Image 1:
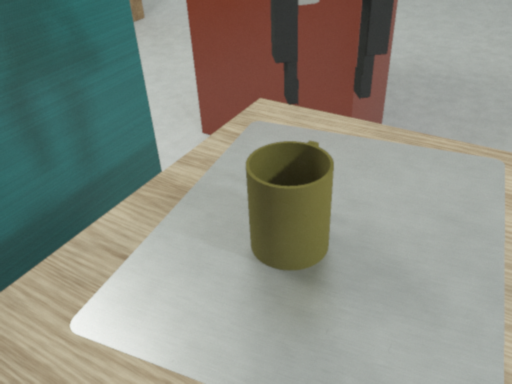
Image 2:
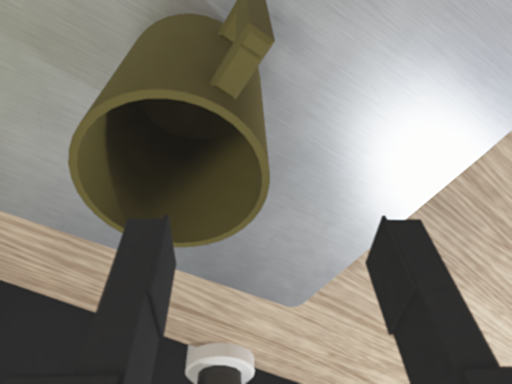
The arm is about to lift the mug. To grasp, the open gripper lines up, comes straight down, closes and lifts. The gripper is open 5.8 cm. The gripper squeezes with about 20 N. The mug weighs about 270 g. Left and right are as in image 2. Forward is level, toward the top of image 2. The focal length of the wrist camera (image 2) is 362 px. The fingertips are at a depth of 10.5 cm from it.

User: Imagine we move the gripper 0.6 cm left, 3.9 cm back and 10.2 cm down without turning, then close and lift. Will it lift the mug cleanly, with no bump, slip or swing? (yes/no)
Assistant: yes

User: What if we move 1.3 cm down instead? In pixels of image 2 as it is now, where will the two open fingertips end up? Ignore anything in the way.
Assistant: (178, 209) and (361, 210)
